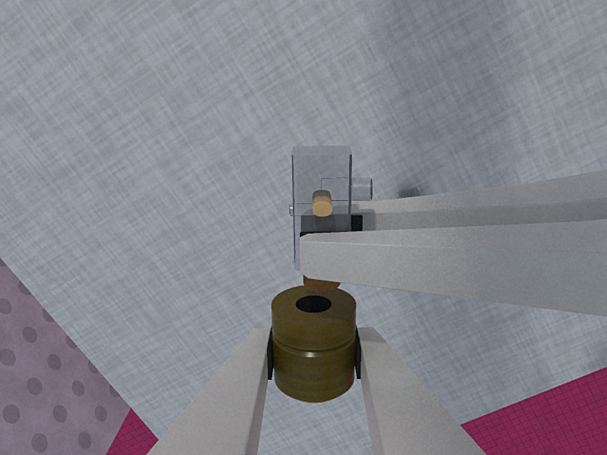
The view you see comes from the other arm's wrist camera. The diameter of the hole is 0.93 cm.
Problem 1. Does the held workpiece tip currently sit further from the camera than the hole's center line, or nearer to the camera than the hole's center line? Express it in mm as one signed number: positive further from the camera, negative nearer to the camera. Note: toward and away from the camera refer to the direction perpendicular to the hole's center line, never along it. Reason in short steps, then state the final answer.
Tip at (321, 283), hole at (313, 303)
Gap along the axis ≈ 9.5 mm
Pushed straight in, it lands at (321, 318)
Its miss has a component of 14.9 px nearer to the camera
Scale that way ≈ 2.0 px/mm
Offset = 14.9 / 2.0 = 7.4 mm
Answer: -7.4

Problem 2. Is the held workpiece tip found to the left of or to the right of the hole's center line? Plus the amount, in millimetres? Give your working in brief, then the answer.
Tip at (321, 283), hole at (313, 303)
Gap along the axis ≈ 9.5 mm
Pushed straight in, it lands at (321, 318)
Its miss has a component of 8.2 px to the right
Scale that way ≈ 3.98 px/mm
Offset = 8.2 / 3.98 = 2.1 mm
Answer: 2.1 mm right

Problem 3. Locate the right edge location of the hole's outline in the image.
(331, 303)

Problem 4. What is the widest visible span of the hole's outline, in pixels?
36

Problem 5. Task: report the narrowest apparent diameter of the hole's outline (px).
18

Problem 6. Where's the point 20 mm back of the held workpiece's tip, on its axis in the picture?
(321, 203)

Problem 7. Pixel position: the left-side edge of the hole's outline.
(295, 303)

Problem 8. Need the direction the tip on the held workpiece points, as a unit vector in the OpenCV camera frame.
[0.01, 0.93, 0.36]

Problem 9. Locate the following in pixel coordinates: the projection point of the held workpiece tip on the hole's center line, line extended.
(313, 270)
